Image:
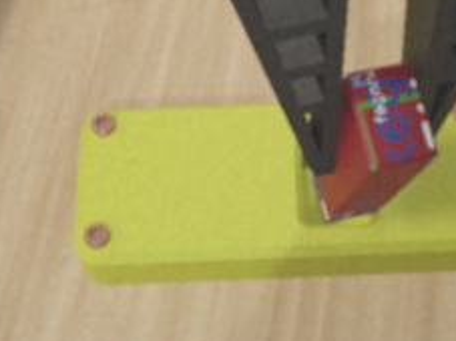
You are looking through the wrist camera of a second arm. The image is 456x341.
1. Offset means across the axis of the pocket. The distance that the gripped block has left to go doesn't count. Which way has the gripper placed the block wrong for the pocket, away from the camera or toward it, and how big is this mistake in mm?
Toward the camera, 4.8 mm.

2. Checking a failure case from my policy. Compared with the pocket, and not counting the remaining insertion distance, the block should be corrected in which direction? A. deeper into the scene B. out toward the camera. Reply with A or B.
A

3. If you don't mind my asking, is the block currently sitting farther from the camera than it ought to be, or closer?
closer

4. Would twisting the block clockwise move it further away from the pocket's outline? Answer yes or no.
No

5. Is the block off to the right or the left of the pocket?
It's off to the right.

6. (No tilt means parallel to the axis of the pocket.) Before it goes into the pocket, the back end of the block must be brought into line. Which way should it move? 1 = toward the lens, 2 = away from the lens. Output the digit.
2

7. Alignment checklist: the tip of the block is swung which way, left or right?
left

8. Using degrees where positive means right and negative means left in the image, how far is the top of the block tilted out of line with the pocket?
11.2°
